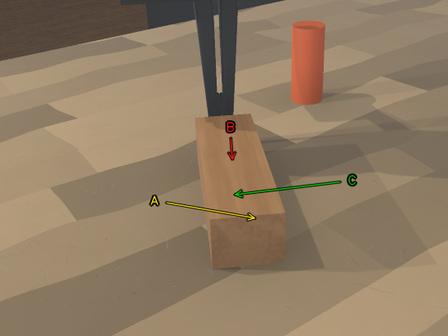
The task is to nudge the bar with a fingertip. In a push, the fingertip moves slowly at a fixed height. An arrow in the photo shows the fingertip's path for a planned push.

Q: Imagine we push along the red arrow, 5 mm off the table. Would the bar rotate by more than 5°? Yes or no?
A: No
